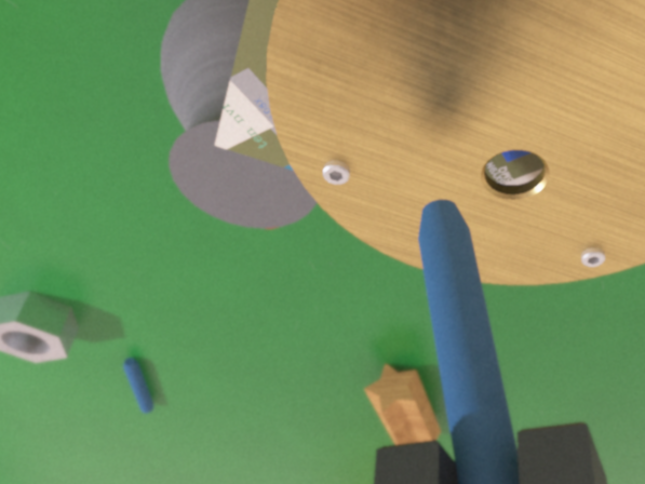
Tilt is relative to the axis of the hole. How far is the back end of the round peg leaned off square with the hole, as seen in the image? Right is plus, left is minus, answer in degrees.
9°

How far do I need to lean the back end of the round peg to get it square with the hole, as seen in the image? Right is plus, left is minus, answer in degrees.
-9°

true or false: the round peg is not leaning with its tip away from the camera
true

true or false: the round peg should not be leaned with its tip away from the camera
false

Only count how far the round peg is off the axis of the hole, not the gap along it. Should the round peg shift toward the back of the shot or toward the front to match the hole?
Toward the back

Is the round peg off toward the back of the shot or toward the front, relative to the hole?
Toward the front

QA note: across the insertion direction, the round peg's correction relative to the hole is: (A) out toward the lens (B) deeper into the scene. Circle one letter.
B

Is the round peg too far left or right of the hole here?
left

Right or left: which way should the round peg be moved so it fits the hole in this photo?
right

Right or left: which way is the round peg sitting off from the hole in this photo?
left
